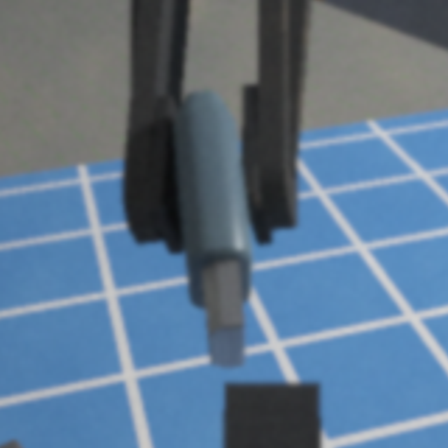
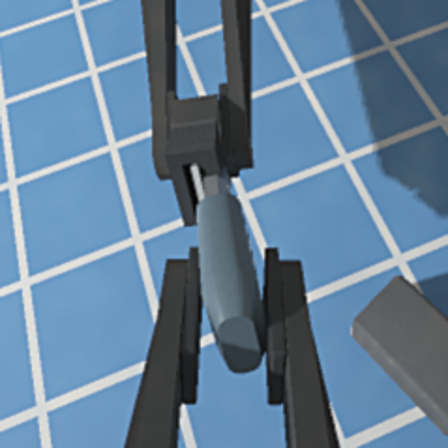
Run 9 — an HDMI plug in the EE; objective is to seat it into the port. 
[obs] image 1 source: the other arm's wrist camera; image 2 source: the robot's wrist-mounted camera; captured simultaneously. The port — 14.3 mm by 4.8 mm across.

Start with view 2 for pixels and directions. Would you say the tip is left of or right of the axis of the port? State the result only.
Right
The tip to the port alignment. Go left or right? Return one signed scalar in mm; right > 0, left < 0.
-5
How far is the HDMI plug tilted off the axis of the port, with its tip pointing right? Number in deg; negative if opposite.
-5
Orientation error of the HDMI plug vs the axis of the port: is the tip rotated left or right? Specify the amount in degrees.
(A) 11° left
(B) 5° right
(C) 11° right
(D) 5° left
D
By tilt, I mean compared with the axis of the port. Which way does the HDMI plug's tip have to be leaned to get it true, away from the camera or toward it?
Toward
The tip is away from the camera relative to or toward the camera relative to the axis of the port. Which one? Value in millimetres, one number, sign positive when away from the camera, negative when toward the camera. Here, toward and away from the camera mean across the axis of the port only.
-3
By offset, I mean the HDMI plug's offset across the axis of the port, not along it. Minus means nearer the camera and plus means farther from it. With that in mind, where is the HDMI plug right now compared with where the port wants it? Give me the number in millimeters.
-3 mm
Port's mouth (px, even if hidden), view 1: (271,418)
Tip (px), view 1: (227,349)
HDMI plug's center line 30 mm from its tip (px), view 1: (206,149)
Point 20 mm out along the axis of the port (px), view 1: (271,276)
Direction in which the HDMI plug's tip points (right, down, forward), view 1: [0.12, 0.86, -0.49]
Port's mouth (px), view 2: (198,189)
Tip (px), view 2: (221,203)
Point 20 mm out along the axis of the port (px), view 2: (192,259)
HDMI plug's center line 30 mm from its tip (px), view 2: (235,313)
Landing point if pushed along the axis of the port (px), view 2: (222,178)
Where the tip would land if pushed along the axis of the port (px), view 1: (225,411)
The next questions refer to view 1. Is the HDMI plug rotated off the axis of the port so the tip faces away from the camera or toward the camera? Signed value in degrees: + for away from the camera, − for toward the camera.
6
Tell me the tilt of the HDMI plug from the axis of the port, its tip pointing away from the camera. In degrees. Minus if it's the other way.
6
